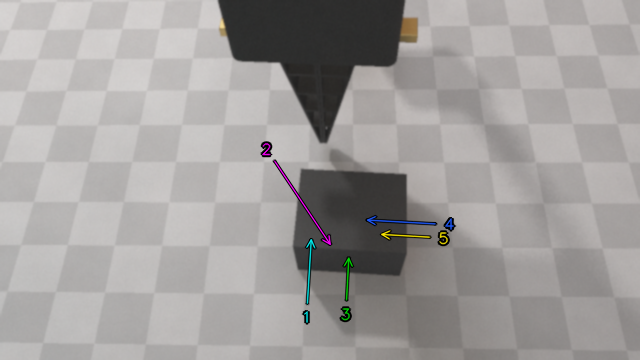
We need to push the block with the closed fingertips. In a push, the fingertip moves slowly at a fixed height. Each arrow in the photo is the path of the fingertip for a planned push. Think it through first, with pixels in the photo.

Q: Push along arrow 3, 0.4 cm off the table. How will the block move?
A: Center of mass: (350, 223)
Path: (346, 300) to (348, 258)
The line of the push goes through the center of mass.
That leaves almost no lever to turn it.
Answer: It slides along with almost no turn.
